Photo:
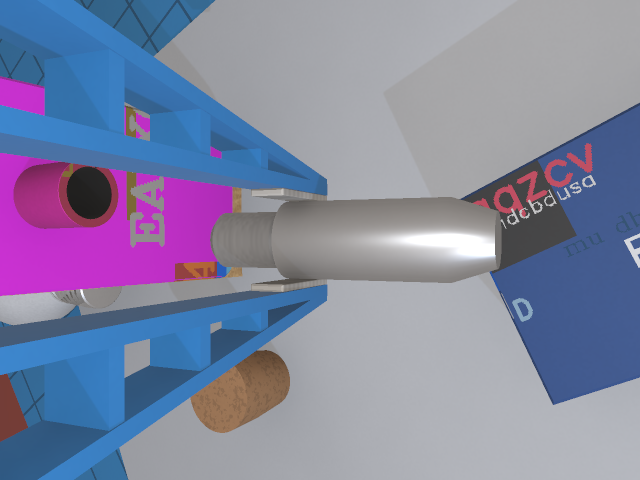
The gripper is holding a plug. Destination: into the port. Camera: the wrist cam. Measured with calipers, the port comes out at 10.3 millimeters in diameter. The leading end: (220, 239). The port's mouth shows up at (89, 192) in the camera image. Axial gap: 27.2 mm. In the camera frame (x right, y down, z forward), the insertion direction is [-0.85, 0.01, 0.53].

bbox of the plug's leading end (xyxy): [210, 221, 230, 258]
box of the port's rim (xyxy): [66, 166, 111, 219]
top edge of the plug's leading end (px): (220, 221)
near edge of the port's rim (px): (66, 193)
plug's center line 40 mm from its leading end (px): (439, 239)
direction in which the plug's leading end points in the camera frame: [-0.92, 0.00, 0.40]
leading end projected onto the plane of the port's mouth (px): (121, 241)

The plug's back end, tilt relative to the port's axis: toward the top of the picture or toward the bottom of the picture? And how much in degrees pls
down, 1 deg

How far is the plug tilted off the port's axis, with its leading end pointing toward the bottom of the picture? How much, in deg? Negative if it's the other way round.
-1

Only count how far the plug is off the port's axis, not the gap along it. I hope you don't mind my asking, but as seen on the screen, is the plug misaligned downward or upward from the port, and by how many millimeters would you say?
Downward, 10 mm

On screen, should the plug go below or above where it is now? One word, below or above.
above

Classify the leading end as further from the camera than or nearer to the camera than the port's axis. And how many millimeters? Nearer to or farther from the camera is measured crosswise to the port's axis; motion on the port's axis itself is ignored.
further, 7 mm

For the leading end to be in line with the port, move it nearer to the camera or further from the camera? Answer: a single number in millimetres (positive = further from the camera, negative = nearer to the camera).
-7

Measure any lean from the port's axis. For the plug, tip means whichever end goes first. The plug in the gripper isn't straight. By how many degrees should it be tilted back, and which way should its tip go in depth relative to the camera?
9°, tip away from the camera

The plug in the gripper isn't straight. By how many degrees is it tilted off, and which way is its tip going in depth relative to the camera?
9°, tip toward the camera
